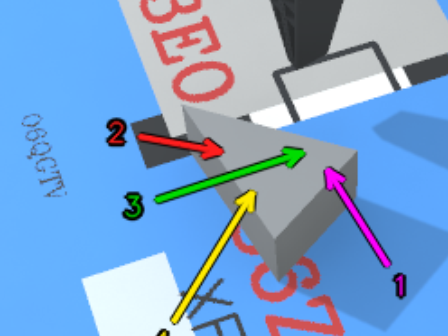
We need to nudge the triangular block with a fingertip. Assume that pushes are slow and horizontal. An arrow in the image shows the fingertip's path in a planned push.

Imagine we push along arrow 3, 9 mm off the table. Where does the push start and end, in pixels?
From [157, 199] to [301, 153]

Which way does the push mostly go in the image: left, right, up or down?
right

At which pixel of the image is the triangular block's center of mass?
[272, 186]

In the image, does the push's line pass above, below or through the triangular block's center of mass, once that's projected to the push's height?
Above it

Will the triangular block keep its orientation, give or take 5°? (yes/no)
no
